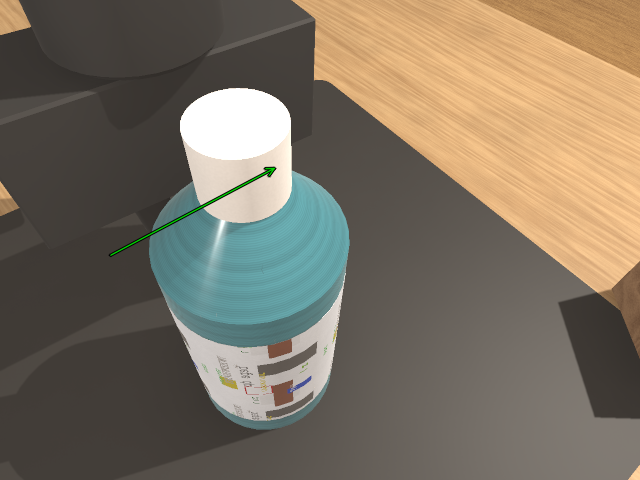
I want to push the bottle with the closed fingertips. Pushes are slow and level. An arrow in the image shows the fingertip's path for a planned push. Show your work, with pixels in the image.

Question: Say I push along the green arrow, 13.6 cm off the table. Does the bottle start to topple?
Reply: Center of mass: [259, 303]
Path: [110, 255] to [274, 168]
The push is 13.6 cm up, and the edge of the base is 3.3 cm past the center of mass.
Tipping takes table friction over about 0.2, and most tables have more.
Answer: Yes.
